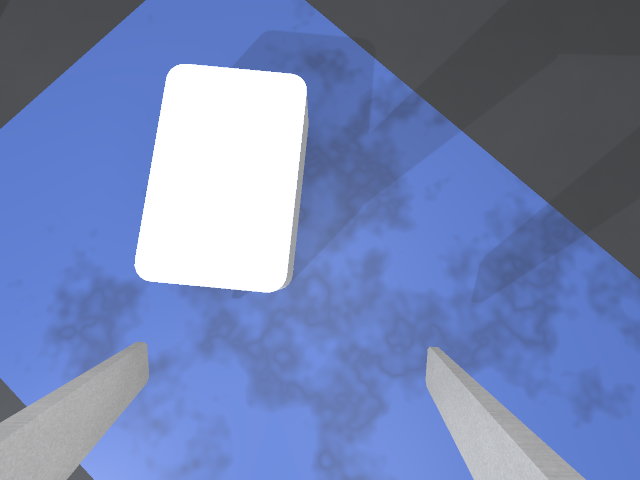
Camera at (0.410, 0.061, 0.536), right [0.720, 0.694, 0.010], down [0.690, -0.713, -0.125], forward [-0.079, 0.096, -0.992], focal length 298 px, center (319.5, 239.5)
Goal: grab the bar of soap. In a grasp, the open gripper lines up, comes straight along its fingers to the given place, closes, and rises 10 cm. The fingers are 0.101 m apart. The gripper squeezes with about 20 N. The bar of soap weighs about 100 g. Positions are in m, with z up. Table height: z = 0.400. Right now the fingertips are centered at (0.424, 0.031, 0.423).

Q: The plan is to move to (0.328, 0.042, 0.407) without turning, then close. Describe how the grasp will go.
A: A finger hits the bar of soap on the way in.

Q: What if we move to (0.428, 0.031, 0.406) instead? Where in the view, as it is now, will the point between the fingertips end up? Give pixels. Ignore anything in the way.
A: (299, 358)

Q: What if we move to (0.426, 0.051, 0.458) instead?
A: (336, 349)
